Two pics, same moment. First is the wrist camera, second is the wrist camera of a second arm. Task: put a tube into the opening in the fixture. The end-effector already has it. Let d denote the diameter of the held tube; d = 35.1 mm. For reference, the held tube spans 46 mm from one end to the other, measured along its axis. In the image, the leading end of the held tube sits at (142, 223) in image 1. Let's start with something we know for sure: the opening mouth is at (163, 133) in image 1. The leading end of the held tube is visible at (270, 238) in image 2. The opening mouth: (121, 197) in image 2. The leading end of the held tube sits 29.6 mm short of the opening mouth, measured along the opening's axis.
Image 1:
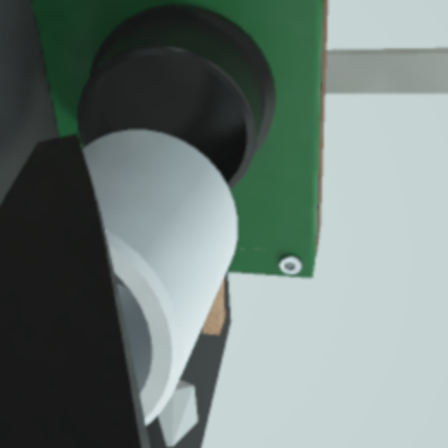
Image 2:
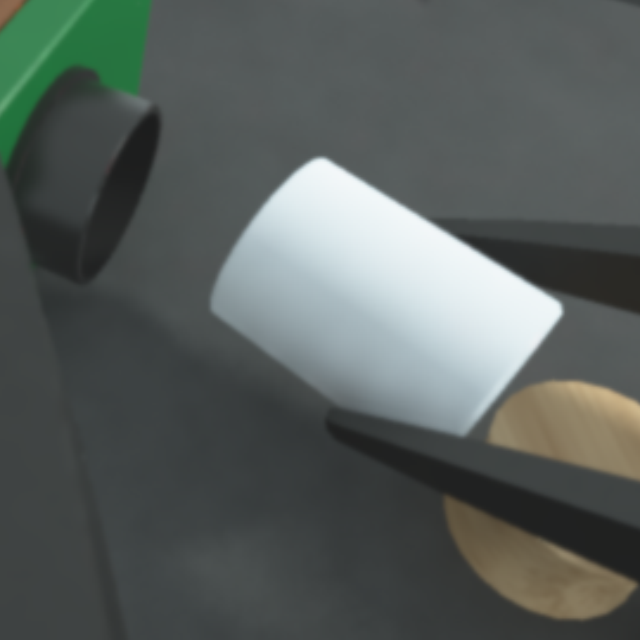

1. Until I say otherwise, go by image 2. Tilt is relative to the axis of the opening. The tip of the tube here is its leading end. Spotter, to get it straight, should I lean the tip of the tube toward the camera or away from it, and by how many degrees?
Toward the camera, 10.6°
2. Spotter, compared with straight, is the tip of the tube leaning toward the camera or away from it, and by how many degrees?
Away from the camera, 10.6°
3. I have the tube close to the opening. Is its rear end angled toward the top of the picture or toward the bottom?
Bottom
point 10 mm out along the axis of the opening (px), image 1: (152, 157)
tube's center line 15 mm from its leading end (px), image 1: (118, 253)
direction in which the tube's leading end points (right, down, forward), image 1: [0.31, -0.37, 0.88]
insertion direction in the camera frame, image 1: [0.29, -0.61, 0.74]
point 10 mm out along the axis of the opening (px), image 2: (167, 216)
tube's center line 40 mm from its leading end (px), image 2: (464, 370)
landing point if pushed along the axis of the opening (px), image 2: (127, 180)
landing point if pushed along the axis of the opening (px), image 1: (177, 143)
